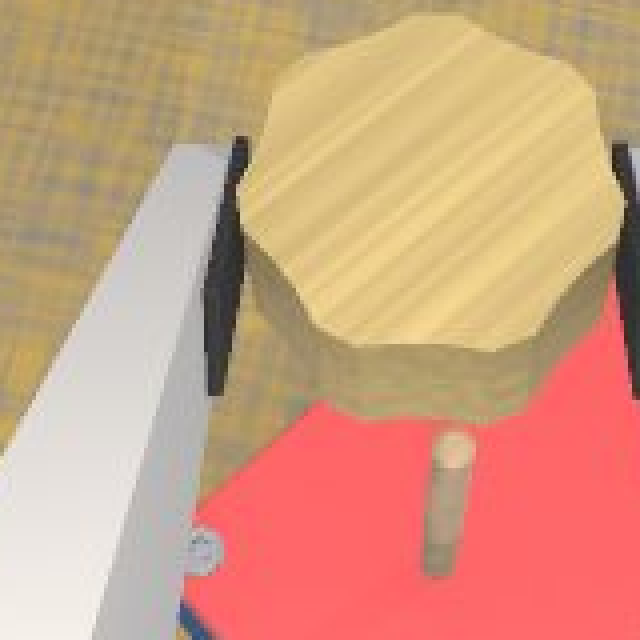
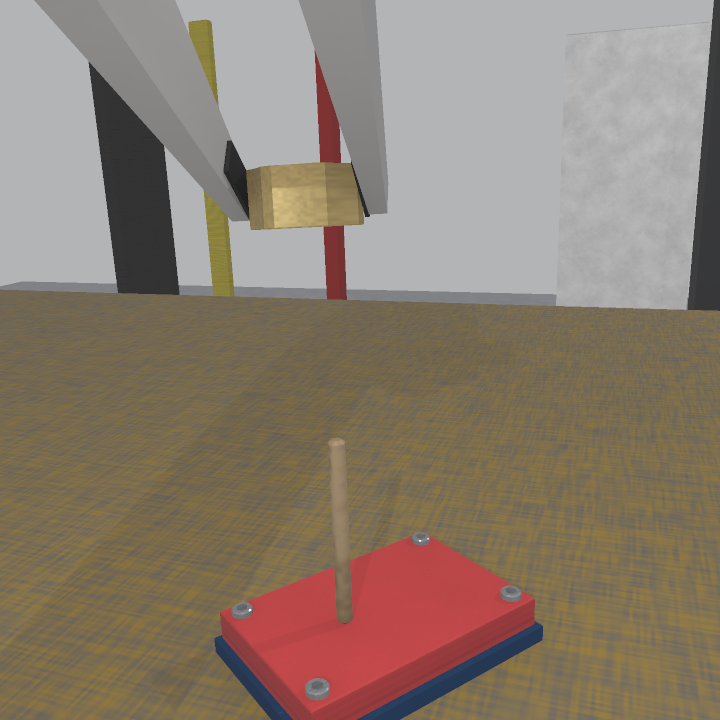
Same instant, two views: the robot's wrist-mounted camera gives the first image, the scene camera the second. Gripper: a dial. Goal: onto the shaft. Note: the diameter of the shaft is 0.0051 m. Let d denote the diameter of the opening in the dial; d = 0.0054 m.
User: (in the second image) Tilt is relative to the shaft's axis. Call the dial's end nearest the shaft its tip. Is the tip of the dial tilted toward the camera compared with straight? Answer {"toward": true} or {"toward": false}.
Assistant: {"toward": true}
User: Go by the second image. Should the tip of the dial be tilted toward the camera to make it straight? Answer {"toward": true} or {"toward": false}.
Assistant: {"toward": false}
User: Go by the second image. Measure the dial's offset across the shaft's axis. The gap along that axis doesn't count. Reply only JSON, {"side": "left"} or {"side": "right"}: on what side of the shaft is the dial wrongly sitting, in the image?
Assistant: {"side": "left"}
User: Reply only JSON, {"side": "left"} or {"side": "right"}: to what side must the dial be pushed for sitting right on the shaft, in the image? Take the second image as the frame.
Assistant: {"side": "right"}
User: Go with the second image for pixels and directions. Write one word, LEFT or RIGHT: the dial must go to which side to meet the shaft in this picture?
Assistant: RIGHT
